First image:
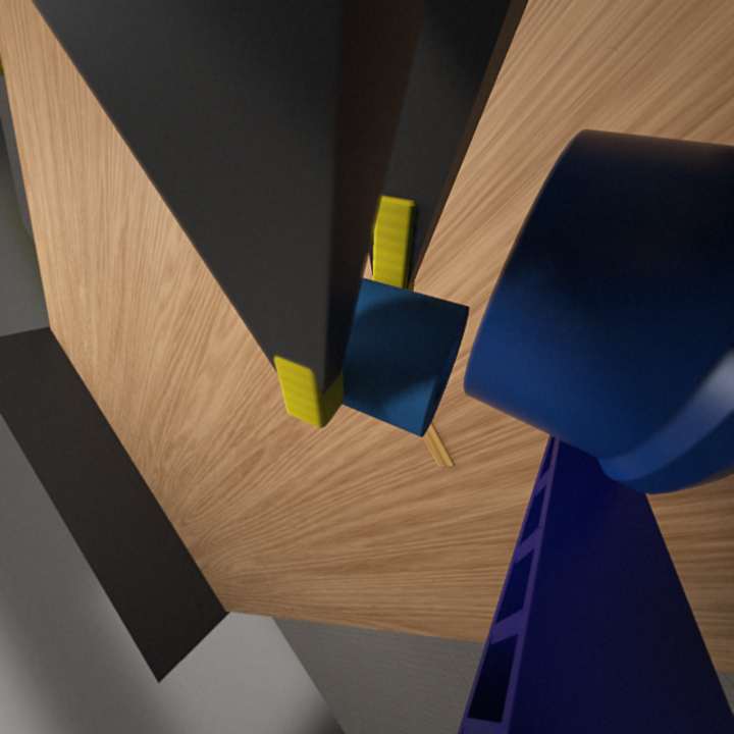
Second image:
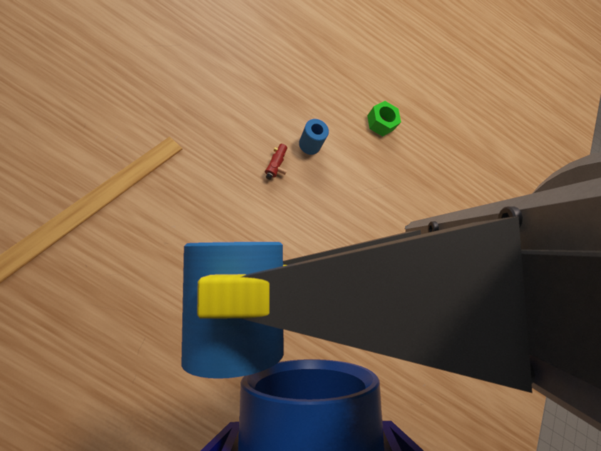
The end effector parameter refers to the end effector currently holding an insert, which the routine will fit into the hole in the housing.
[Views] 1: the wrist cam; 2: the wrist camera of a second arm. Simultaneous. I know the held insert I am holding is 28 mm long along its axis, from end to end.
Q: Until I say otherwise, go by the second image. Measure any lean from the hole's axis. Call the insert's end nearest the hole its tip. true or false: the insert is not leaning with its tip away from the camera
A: false
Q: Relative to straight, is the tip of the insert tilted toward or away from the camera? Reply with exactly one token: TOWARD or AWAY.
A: AWAY
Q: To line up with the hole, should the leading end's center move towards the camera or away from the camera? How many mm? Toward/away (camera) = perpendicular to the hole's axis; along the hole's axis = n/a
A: 1.2 mm away
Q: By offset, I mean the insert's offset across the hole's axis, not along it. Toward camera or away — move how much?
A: 1.2 mm away from the camera.
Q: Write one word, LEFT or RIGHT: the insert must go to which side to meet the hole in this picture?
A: RIGHT
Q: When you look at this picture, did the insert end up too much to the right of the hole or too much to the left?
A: left
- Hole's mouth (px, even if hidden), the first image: [519, 282]
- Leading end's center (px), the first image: [446, 373]
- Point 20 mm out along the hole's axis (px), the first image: [398, 244]
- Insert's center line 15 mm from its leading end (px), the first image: [372, 347]
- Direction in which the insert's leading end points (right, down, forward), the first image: [0.89, 0.33, -0.31]
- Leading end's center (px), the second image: [234, 355]
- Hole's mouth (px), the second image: [309, 375]
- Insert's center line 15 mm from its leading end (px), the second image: [235, 294]
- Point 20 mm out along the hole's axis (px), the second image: [308, 295]
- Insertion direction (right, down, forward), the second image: [0.01, 0.97, -0.23]
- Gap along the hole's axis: 5.8 mm
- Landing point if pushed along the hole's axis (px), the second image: [233, 380]
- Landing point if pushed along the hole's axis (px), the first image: [476, 387]
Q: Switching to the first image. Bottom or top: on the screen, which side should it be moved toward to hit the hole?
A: top
